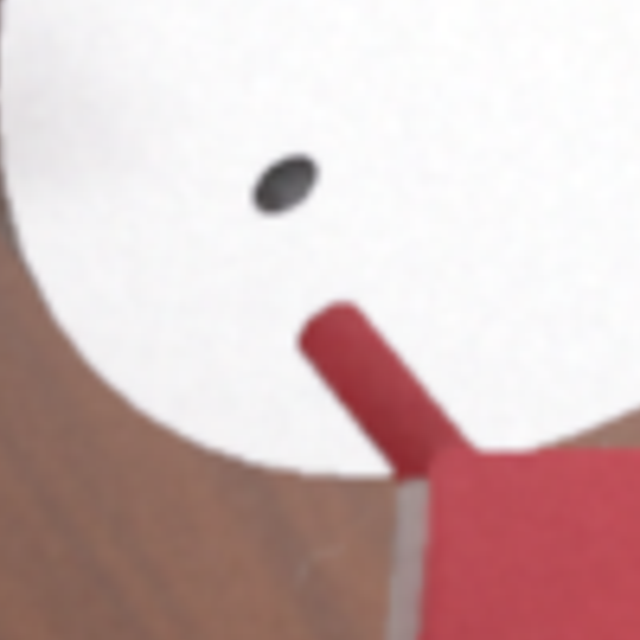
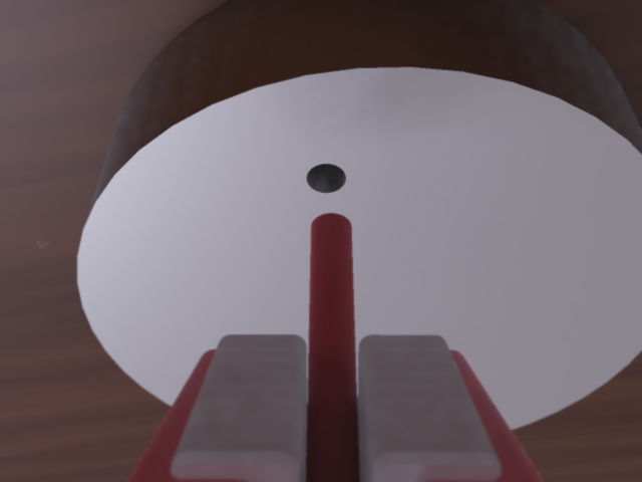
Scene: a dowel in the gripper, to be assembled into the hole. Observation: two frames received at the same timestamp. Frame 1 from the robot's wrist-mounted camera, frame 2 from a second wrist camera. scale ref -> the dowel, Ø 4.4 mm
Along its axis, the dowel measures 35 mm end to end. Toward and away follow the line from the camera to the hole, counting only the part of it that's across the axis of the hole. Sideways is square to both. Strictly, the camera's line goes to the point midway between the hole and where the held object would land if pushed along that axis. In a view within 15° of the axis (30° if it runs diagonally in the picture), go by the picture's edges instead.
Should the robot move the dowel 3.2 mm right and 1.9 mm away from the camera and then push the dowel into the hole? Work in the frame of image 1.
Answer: Yes. It's already straight, so go ahead.
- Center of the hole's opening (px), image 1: (285, 185)
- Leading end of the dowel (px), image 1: (329, 329)
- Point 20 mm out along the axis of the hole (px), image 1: (469, 404)
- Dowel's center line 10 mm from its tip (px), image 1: (425, 448)
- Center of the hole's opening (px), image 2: (326, 178)
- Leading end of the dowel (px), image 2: (331, 227)
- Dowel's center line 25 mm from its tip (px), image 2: (332, 444)
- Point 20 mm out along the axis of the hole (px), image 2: (326, 311)
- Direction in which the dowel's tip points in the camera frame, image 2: [0.01, -0.73, 0.69]
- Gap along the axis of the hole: 11.7 mm
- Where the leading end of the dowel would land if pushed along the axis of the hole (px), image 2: (330, 155)
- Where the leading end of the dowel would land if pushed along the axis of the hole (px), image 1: (227, 203)
